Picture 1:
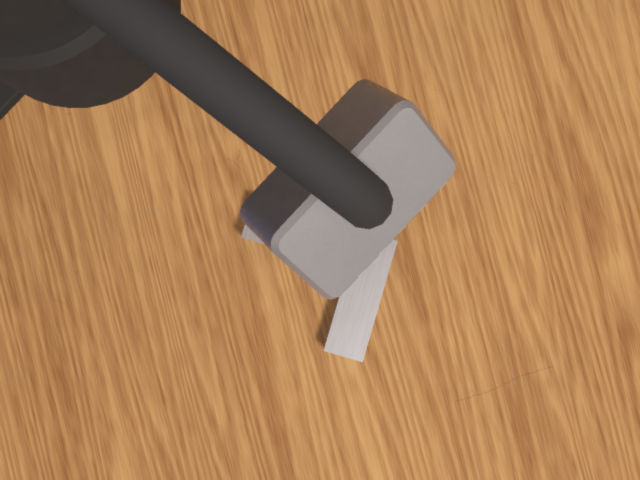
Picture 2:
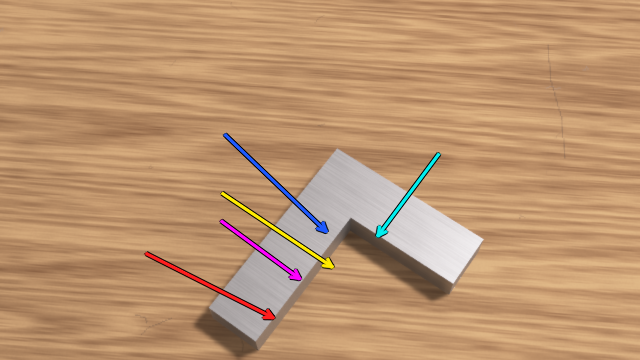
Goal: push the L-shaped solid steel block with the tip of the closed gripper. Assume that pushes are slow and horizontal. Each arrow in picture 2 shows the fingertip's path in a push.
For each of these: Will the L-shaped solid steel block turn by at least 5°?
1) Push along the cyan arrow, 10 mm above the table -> Yes
